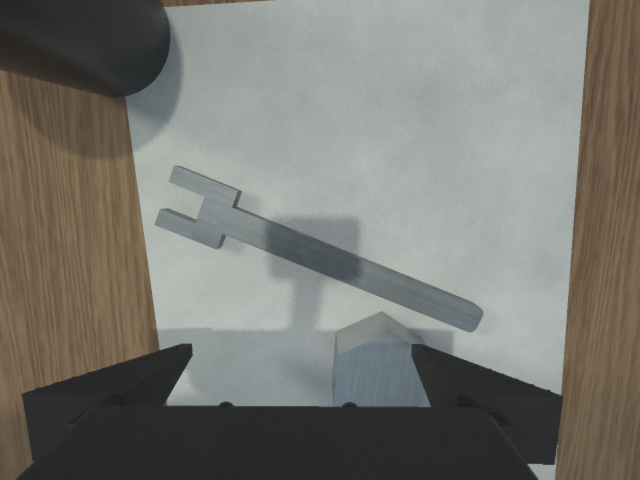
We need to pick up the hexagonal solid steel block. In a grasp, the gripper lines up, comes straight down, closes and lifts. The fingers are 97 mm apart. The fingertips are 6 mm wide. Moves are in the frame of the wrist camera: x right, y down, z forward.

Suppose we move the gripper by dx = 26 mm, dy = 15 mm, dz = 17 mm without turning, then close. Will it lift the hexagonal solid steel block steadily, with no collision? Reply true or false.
true

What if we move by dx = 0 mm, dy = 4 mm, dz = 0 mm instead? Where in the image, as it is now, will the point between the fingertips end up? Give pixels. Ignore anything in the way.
[301, 359]

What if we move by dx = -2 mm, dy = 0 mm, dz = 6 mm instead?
[298, 345]
